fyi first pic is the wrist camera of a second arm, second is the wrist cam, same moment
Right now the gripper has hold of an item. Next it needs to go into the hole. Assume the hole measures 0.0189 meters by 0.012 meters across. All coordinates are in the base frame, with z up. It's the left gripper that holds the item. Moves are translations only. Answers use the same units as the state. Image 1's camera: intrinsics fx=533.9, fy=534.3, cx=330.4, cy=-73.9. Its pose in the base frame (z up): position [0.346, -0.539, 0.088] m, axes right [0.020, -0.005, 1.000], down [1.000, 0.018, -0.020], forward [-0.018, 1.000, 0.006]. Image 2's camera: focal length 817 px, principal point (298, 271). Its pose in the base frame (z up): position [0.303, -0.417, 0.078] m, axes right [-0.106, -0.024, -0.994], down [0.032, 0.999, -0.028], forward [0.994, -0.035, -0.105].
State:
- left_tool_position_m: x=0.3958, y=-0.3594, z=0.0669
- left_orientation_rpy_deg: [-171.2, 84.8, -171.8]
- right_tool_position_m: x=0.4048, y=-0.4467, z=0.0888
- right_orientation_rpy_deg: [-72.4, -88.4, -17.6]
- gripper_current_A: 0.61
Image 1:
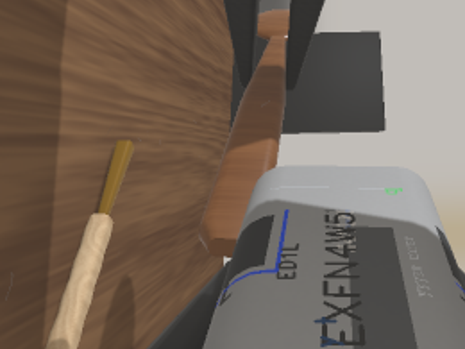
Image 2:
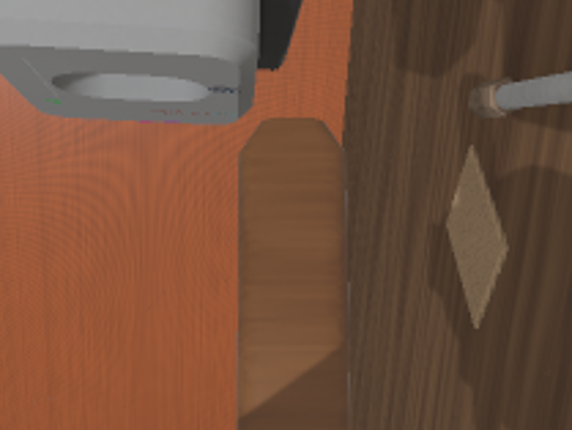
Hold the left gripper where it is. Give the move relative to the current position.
x=0.0000, y=0.0000, z=0.0000
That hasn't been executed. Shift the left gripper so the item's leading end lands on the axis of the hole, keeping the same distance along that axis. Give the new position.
x=0.3960, y=-0.3596, z=0.0866
